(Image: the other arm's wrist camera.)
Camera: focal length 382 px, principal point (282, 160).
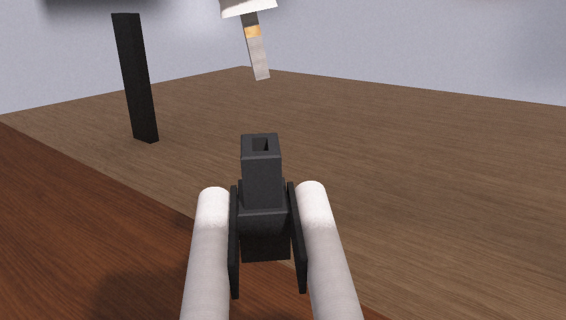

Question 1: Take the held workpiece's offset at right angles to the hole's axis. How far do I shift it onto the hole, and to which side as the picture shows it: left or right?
0.9 mm to the left
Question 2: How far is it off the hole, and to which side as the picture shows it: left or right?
0.9 mm to the right
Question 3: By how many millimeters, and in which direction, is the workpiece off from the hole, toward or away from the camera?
0.7 mm away from the camera
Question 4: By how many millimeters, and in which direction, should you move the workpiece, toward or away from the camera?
0.7 mm toward the camera
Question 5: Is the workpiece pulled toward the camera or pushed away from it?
pushed
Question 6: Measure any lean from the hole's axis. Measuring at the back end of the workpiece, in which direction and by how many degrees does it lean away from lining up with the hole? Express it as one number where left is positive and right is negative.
+10°
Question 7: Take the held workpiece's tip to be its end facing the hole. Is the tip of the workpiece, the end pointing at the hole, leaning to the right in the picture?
Yes
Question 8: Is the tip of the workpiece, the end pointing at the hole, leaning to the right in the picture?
Yes
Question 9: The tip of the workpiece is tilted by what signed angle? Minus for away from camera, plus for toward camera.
+8°
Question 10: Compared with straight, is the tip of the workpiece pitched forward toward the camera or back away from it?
The tip is pitched forward toward the camera.
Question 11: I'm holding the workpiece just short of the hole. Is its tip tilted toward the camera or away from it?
Toward the camera.
